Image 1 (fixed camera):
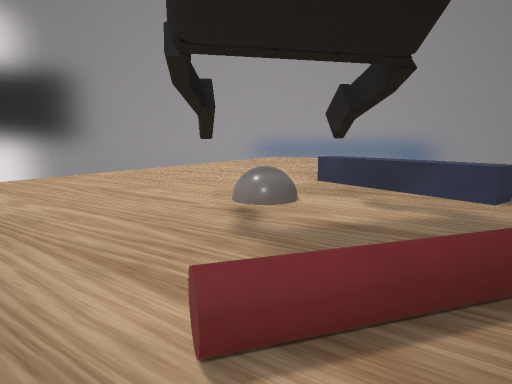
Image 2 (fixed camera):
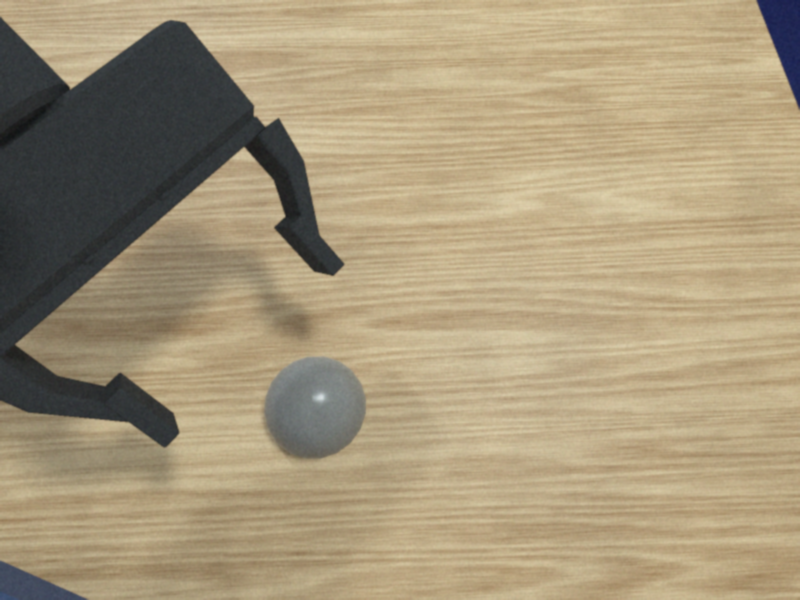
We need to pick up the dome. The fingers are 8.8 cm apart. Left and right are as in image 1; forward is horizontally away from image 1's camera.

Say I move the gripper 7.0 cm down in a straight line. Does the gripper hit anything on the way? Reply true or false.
true
